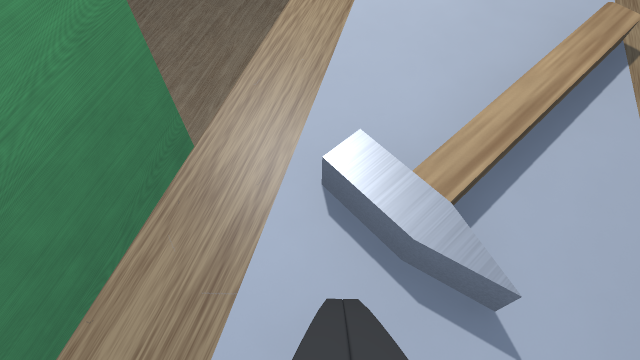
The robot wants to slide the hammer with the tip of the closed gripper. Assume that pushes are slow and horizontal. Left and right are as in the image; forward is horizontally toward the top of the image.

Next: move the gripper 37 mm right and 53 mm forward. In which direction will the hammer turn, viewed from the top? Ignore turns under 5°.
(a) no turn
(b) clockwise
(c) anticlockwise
a

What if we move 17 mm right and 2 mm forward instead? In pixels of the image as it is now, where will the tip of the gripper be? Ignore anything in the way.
(380, 300)

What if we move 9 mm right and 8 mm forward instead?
(361, 286)
